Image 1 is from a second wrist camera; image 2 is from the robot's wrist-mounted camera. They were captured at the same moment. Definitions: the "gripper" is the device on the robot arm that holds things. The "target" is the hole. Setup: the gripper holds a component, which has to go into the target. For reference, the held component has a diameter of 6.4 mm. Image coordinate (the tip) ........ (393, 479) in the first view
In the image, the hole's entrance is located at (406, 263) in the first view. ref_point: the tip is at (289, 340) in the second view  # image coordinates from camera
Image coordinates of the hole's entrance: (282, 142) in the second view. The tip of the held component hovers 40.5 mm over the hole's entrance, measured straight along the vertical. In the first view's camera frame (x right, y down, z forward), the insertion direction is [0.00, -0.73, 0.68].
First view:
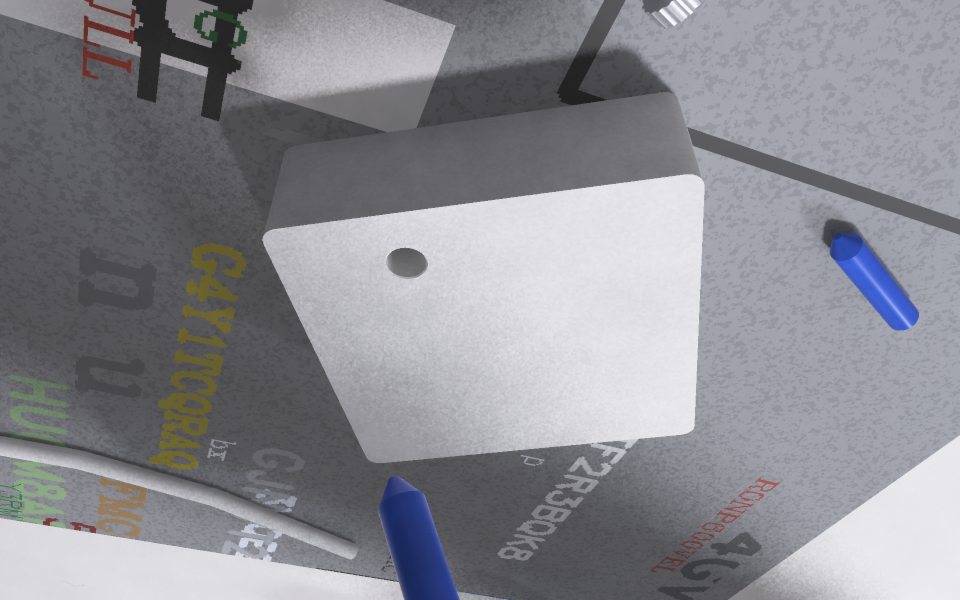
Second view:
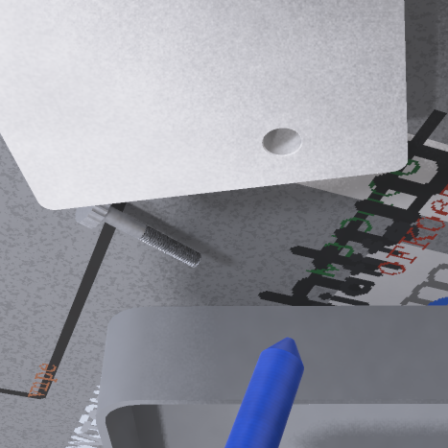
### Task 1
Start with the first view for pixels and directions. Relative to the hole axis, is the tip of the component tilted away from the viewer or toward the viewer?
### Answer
toward
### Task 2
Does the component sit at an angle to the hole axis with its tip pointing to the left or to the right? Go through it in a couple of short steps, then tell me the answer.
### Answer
Tip at (393, 479)
10 mm back along its center line: (415, 546)
If it were straight, that would be at (388, 548)
The difference has a component of 26.4 px to the right
At about 7.95 px/mm, that's 26.4 / 7.95 = 3.3 mm
Its rear end leans asin(3.3 / 10) = 19° that way, so its tip points to the left
Answer: left
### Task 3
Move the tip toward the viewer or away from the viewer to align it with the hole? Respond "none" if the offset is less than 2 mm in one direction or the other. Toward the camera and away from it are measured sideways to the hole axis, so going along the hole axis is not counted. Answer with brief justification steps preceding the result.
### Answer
The first view: tip at (393, 479), hole at (406, 263)
The second view: tip at (289, 340), hole at (282, 142)
Let g be the gap along the axis, d the offset away from the first view's camera, and s the offset to the right in the first view
s ≈ 0.6 mm
In the first view it looks 28.8 mm out along the axis: 0.7 g + 0.72 d = 28.8
In the second view it looks 28.1 mm out along the axis: 0.71 g - 0.69 d - 0.13 s = 28.1
Solving: g = 40.4 mm, d = 0.7 mm
Answer: none
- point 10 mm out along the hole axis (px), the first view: (402, 307)
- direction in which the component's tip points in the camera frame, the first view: [-0.33, -0.74, 0.59]
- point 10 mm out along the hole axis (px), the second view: (284, 184)
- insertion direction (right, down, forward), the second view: [0.00, -0.73, 0.68]
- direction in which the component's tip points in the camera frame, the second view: [0.33, -0.64, 0.69]
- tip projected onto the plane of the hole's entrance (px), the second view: (279, 138)
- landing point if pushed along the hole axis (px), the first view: (409, 267)
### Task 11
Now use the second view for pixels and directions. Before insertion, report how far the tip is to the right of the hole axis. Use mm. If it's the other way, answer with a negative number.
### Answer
-0.4
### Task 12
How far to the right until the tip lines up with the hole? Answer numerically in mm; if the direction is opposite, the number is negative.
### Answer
0.4
